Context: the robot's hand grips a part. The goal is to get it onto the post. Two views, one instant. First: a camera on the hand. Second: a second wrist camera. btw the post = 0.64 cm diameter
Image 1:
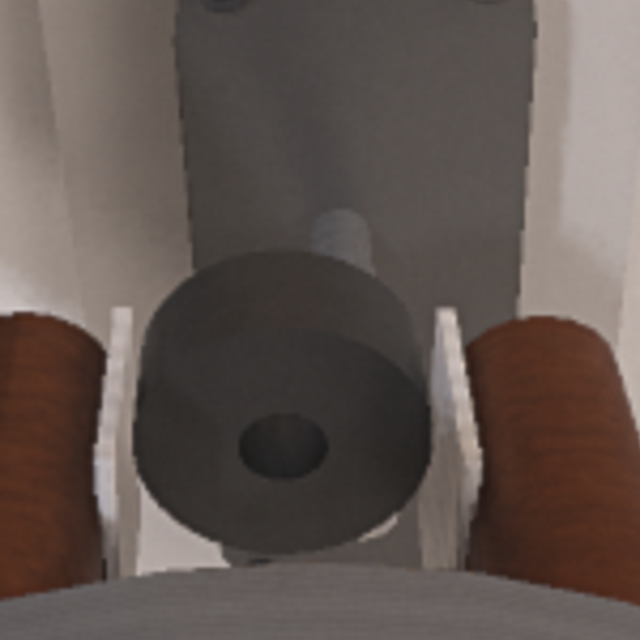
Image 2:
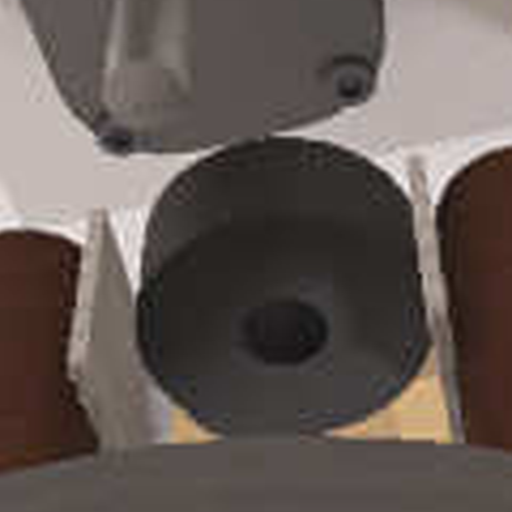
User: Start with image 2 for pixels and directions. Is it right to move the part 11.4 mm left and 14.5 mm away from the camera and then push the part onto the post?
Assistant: Not yet. That move goes the wrong way. Shift the part 11.4 mm left and 14.5 mm toward the camera. Then guide it straight on.
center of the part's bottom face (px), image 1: (281,364)
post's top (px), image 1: (362,513)
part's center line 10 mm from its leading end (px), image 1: (282,445)
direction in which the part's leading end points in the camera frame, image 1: [-0.01, -0.59, 0.81]
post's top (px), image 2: (144,95)
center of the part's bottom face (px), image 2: (282,249)
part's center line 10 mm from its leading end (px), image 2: (284,330)
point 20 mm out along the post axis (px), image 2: (126,261)
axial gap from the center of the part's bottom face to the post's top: 0.2 mm
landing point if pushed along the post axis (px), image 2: (282,248)
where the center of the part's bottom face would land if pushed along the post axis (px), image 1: (281,363)
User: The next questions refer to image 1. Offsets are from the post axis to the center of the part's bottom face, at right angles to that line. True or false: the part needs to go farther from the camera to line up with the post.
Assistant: True
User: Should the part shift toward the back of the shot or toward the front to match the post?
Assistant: Toward the back
